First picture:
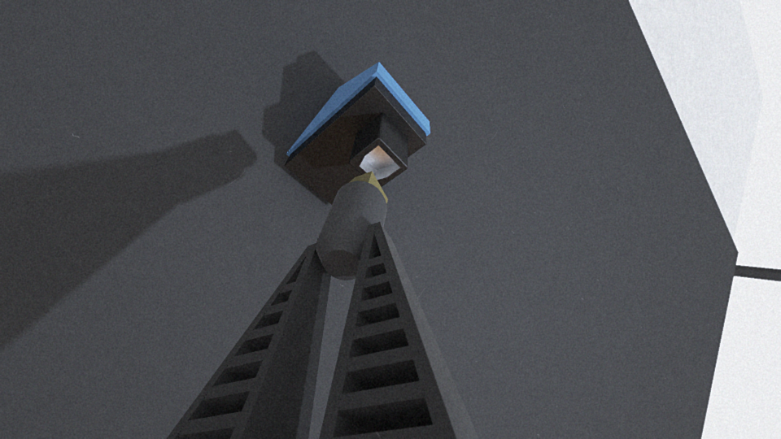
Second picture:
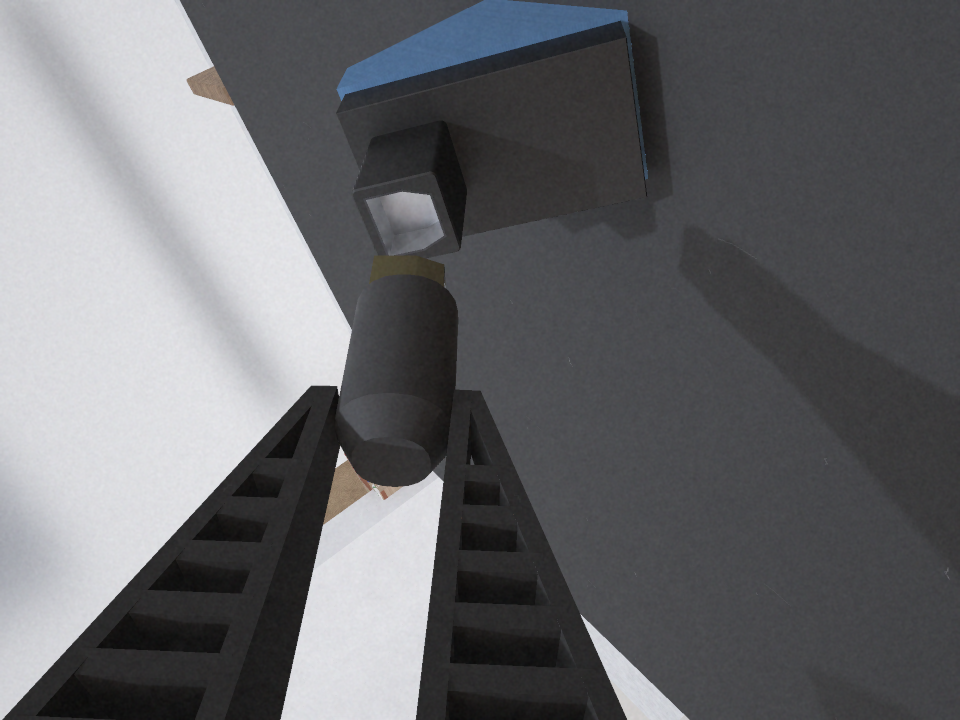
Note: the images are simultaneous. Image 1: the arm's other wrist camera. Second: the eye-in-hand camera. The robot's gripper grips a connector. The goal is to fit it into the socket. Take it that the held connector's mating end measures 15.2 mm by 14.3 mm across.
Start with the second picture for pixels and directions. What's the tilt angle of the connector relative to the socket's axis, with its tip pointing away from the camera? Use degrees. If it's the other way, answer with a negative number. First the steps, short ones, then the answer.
If it were straight, the connector would be seen about 36° from end-on
It's seen about 40° from end-on
Its tail end leans 40 - 36 = 4° away from the camera, so its tip points toward the camera
Answer: -4
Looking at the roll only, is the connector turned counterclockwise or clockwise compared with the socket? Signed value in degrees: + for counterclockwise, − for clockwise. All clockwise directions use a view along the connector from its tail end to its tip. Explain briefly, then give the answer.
Across its tip, its midline runs from (378, 283) to (445, 283)
Matched to the socket, that would run from (380, 290) to (443, 276)
So it's rolled about 15° clockwise
Answer: -15
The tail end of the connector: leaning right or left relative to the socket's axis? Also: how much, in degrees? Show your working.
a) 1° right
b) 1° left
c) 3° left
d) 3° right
Tip at (411, 283)
30 mm back along its center line: (399, 389)
If it were straight, that would be at (392, 380)
The difference has a component of 8.7 px right
At about 5.56 px/mm, that's 8.7 / 5.56 = 1.6 mm
Its tail end leans asin(1.6 / 30) = 3° that way, so its tip points left
Answer: d
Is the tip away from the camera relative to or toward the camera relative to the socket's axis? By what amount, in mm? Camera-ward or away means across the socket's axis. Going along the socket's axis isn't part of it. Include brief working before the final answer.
The second picture: tip at (411, 283), socket at (407, 222)
The first picture: tip at (365, 190), socket at (378, 165)
Let g be the gap along the axis, d the offset away from the second picture's camera, and s the offset to the right in the second picture
s ≈ 3.7 mm
In the second picture it looks 12.1 mm out along the axis: 0.52 g + 0.85 d - 0.02 s = 12.1
In the first picture it looks 11.4 mm out along the axis: 0.54 g - 0.79 d + 0.29 s = 11.4
Solving: g = 21.1 mm, d = 1.4 mm
Answer: 1.4 mm away
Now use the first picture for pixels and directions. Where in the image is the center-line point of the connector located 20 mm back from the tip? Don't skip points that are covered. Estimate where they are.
(357, 217)
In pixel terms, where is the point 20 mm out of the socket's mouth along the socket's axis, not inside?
(375, 189)
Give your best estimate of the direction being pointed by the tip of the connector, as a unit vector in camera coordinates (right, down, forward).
[0.11, -0.61, 0.79]
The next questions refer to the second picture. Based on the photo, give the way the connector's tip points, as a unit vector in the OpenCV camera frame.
[0.01, -0.72, 0.69]
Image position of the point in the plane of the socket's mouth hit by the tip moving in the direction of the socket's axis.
(422, 230)
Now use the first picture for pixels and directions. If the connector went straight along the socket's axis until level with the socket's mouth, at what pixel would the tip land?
(370, 164)
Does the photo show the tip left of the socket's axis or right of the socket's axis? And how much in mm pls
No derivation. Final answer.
3.9 mm left
